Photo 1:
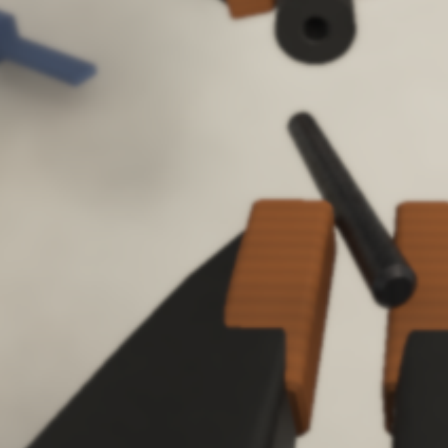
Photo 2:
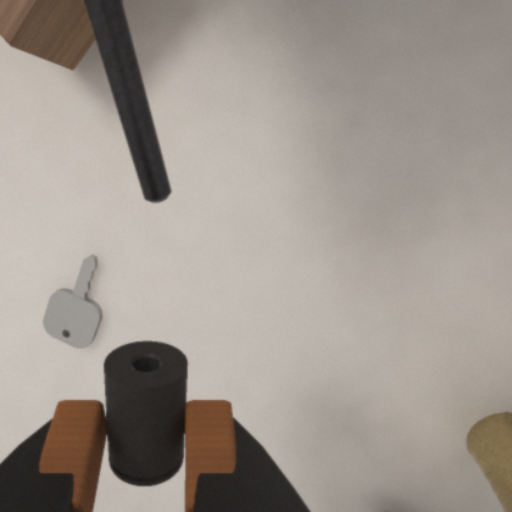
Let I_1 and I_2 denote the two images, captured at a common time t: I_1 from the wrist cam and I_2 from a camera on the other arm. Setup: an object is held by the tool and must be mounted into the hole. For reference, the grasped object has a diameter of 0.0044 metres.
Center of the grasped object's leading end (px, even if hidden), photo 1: (300, 123)
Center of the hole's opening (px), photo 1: (315, 30)
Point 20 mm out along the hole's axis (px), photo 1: (315, 86)
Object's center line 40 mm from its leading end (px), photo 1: (377, 257)
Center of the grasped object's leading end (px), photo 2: (159, 198)
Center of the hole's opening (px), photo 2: (146, 362)
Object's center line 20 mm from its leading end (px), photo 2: (118, 54)
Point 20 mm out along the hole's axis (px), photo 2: (145, 260)
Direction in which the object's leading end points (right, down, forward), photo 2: [0.22, 0.79, 0.57]
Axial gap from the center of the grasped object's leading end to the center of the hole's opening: 30.2 mm
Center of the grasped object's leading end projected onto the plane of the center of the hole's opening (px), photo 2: (157, 363)
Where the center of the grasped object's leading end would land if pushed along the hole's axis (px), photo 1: (304, 30)
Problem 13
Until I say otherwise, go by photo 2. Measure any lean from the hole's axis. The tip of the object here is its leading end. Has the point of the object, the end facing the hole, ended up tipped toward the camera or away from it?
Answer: Away from it
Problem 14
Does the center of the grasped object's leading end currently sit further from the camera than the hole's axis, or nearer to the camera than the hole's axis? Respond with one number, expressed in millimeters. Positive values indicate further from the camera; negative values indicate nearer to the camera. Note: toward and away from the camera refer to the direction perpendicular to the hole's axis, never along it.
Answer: -0.4
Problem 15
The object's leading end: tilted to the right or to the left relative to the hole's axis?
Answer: Right
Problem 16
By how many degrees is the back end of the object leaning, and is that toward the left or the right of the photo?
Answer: 15.7°, toward the left.
